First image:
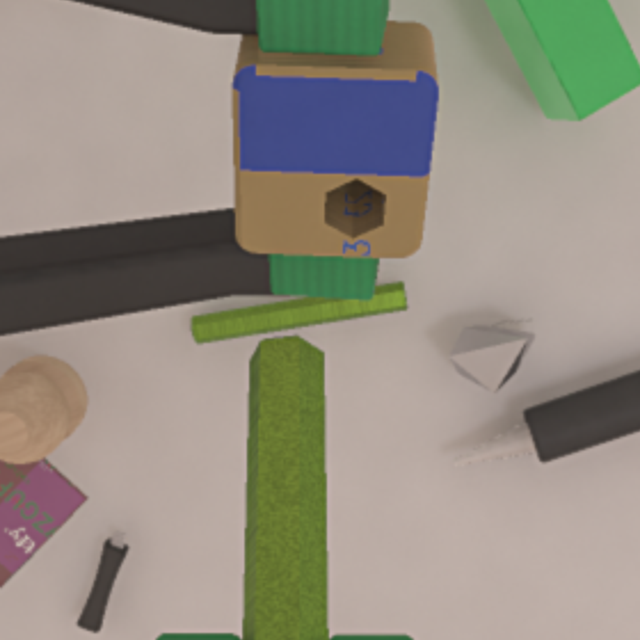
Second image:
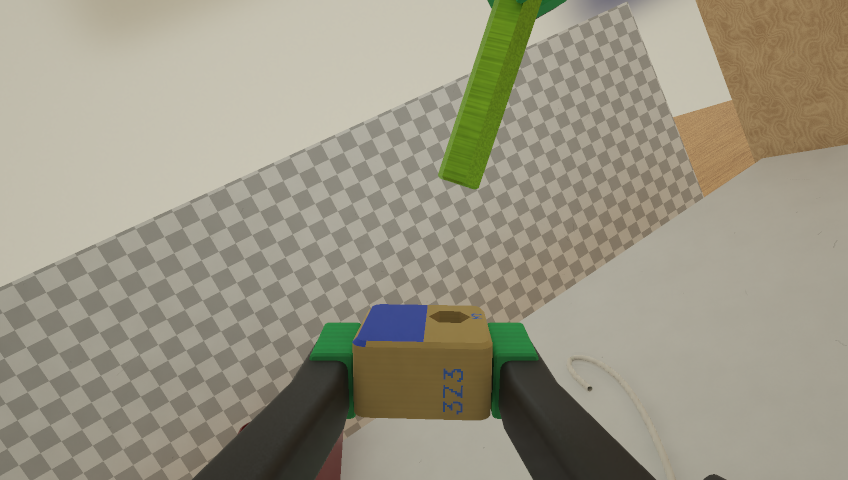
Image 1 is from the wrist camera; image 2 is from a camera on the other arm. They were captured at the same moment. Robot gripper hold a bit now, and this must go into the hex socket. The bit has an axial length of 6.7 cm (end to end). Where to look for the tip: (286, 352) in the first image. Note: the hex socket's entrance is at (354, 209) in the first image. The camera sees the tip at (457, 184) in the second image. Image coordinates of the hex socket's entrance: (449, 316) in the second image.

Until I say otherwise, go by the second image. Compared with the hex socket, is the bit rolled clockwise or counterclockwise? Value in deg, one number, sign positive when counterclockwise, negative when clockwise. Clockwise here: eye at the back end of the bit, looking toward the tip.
-18

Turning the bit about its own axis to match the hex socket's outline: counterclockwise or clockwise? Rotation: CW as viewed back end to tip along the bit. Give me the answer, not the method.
counterclockwise

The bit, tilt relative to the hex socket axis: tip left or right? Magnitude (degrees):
18° left

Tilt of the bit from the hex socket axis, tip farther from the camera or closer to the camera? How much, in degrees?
3° closer

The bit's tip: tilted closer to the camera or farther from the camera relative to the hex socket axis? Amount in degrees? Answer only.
3° closer

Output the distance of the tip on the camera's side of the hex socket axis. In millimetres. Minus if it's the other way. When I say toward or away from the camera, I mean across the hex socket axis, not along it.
8

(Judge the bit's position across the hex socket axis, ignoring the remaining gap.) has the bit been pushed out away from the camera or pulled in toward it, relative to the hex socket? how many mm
pulled in toward the camera, 8 mm

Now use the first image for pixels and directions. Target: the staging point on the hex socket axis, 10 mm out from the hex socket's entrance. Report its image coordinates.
(354, 249)

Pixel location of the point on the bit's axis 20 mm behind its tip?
(285, 504)

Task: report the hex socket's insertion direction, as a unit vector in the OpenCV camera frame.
[0.05, -0.69, 0.73]

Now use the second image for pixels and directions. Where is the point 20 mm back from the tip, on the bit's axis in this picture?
(488, 87)

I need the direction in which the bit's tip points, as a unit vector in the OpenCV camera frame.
[-0.31, 0.94, 0.12]

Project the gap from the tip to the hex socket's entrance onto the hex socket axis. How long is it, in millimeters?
31 mm

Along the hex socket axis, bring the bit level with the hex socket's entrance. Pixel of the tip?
(454, 328)

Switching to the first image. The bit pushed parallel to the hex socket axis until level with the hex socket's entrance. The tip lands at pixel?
(298, 213)

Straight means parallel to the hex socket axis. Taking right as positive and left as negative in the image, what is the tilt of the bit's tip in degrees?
-3°
